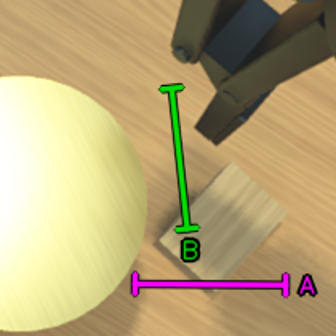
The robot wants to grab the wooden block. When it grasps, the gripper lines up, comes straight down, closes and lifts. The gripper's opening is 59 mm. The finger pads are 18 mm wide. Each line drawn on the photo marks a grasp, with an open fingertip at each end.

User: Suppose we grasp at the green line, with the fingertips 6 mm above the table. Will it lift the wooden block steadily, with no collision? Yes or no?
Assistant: No
